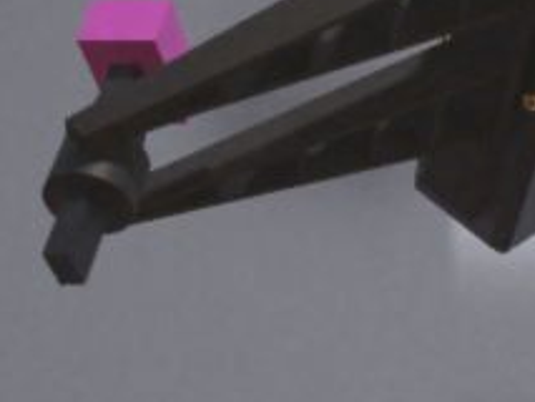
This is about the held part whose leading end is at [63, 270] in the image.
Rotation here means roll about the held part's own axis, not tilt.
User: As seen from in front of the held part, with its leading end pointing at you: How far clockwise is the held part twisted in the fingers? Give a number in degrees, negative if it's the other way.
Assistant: -16
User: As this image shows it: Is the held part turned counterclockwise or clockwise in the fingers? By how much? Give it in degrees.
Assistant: counterclockwise, 16°
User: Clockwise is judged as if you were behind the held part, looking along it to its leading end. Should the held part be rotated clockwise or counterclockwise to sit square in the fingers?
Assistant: counterclockwise
